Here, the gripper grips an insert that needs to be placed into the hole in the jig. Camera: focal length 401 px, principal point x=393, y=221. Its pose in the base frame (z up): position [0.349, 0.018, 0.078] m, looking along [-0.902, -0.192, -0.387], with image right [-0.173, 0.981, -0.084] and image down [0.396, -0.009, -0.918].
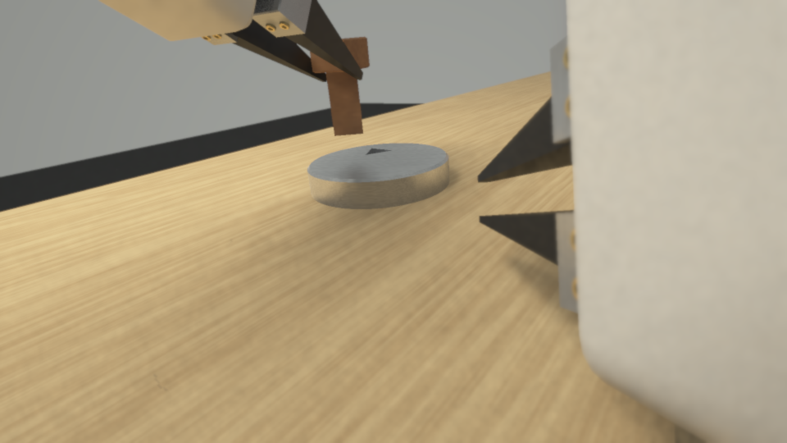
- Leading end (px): x=349, y=133
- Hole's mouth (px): x=376, y=150
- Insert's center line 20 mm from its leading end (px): x=345, y=102
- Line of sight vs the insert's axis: 78°
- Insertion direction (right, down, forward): [0.08, 0.92, 0.39]
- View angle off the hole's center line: 77°
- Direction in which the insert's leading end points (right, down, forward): [0.08, 0.90, 0.42]
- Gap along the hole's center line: 0.0140 m
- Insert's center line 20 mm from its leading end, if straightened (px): x=345, y=101
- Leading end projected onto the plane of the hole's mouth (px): x=352, y=153
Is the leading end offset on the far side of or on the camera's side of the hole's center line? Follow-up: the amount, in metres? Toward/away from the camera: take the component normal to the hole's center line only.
Can't tell exactly from this view: probably between 0.0030 m to the camera's side and 0.0100 m to the far side. I'd look again from closer, or from another side.
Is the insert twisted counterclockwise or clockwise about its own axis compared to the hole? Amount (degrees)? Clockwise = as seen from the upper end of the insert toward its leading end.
19° clockwise
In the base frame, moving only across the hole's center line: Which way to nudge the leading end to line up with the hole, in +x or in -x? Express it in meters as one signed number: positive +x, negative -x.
-0.0055
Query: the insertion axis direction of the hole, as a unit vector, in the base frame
[0.00, 0.00, -1.00]
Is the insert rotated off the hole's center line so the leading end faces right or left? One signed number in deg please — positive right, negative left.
0
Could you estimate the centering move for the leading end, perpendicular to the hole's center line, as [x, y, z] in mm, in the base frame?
[-5.5, 16.0, 0.0]
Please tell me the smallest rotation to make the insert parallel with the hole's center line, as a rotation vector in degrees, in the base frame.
[1, -2, 0]
